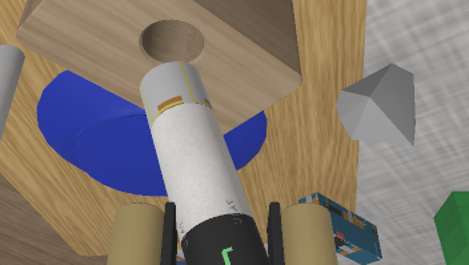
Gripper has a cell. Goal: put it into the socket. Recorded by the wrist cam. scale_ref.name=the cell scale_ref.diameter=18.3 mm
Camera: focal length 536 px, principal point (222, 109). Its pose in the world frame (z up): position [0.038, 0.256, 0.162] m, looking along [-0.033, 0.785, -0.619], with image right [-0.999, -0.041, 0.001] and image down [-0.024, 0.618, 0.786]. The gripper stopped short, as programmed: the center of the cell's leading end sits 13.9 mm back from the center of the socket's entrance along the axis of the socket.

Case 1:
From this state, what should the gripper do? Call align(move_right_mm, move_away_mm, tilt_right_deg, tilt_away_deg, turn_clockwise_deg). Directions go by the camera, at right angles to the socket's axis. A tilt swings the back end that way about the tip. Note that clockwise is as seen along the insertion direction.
align(-0.2, -2.0, -16, 4, 0)
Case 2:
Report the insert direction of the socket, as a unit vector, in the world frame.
[0.00, 0.00, -1.00]
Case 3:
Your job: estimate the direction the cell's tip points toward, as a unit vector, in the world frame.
[0.28, 0.04, -0.96]
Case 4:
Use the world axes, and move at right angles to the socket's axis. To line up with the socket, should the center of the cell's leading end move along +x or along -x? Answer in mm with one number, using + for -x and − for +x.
0.0
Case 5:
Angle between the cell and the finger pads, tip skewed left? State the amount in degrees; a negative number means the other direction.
+17
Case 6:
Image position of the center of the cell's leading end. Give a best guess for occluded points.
(170, 83)
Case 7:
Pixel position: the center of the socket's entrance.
(172, 45)
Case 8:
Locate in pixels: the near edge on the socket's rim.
(174, 22)
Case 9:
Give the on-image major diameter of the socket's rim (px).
63
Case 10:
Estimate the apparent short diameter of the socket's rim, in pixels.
44
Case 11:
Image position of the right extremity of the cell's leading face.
(200, 79)
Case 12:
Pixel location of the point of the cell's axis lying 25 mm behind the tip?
(191, 149)
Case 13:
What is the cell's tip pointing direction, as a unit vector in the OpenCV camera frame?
[-0.28, -0.73, 0.62]
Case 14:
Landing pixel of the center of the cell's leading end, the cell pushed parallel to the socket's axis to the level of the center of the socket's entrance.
(173, 49)
